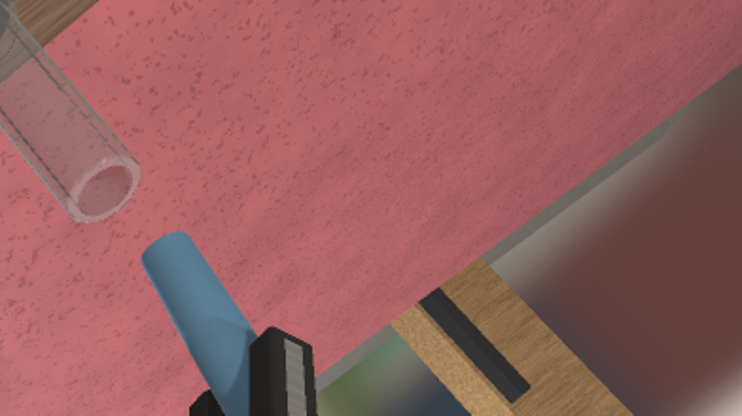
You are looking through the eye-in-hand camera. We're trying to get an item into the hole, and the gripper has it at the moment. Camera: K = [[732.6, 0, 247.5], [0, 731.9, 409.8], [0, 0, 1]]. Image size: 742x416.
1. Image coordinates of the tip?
[165, 250]
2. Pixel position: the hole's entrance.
[105, 191]
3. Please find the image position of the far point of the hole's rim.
[117, 205]
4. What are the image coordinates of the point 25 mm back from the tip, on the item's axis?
[233, 361]
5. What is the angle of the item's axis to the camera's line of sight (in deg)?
63 degrees
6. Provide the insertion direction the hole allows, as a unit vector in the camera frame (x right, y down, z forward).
[-0.61, -0.76, 0.24]
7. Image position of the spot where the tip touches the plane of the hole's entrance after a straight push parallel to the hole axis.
[111, 183]
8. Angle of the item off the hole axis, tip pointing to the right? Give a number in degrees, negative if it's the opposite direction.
7
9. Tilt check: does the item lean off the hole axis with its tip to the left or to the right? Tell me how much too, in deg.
right, 7 degrees
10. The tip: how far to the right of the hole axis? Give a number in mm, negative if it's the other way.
2
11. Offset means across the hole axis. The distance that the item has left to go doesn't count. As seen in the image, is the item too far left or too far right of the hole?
Too far right
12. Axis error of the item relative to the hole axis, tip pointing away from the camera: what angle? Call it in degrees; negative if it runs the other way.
0
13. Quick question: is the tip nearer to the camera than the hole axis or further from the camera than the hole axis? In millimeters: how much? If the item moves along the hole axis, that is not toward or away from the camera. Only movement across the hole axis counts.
nearer, 1 mm
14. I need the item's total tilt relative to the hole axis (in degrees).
7 degrees
